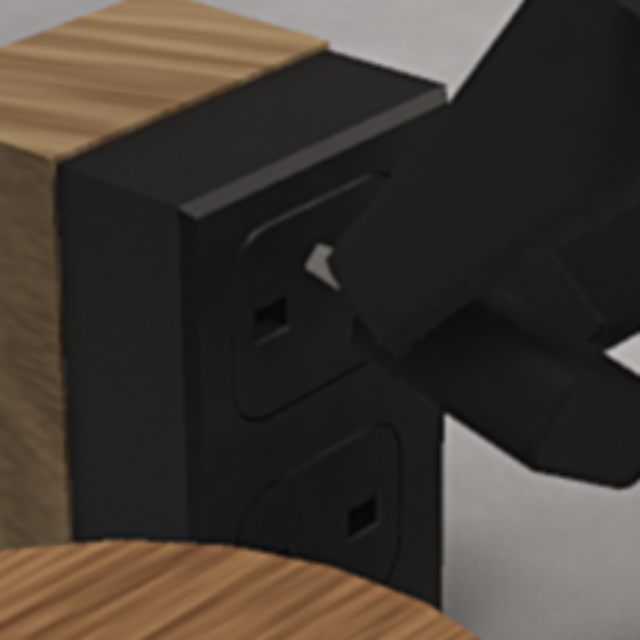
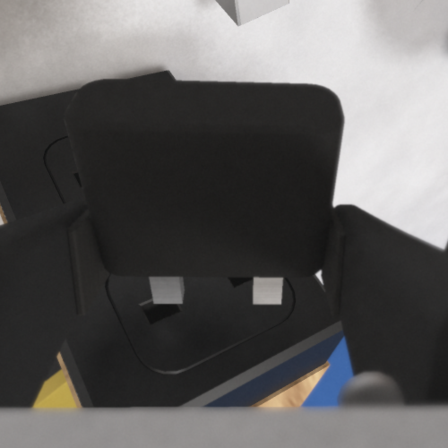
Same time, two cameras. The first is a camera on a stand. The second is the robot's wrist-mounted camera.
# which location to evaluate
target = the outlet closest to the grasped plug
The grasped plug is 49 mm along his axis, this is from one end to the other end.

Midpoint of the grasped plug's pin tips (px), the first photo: (351,267)
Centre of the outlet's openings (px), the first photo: (319,295)
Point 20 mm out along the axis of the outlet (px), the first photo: (420,333)
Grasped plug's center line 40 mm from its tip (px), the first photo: (559,403)
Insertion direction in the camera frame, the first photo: [-0.73, -0.23, 0.64]
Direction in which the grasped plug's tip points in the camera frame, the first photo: [-0.72, -0.45, 0.53]
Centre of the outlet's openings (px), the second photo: (203,289)
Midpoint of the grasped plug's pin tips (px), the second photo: (218,298)
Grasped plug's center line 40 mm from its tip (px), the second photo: (210,148)
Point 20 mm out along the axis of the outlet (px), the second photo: (209,242)
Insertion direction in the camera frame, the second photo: [-0.18, 0.59, 0.78]
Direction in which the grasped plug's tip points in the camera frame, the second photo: [-0.04, 0.75, 0.66]
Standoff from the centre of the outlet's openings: 6 mm
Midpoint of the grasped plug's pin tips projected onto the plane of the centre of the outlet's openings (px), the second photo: (215,311)
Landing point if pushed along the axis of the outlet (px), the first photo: (319,256)

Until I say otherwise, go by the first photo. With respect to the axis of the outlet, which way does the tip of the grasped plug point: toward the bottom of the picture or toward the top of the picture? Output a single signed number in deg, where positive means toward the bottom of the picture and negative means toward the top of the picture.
-12

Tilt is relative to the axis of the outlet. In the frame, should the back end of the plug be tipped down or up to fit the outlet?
up

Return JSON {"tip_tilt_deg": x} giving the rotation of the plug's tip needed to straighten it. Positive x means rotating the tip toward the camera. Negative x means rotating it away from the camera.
{"tip_tilt_deg": -8}

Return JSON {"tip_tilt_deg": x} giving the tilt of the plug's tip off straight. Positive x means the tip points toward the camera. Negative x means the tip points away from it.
{"tip_tilt_deg": 8}

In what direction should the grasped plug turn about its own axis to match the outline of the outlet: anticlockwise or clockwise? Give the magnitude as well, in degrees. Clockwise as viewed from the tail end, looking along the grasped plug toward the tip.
Anticlockwise, 32 degrees

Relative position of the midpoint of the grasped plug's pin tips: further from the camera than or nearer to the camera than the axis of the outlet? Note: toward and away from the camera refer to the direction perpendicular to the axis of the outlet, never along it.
Nearer

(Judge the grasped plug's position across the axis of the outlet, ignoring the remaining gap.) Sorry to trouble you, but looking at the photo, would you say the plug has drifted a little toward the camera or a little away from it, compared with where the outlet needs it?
toward

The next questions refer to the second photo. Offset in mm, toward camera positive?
5 mm

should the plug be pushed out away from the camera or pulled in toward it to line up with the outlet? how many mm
pushed out away from the camera, 5 mm

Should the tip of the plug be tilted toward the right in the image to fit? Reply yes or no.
no

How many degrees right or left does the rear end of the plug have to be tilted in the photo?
9° right.

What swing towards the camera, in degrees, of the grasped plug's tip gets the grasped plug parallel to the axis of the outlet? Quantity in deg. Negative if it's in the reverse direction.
-11

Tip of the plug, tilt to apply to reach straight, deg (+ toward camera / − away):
-11°
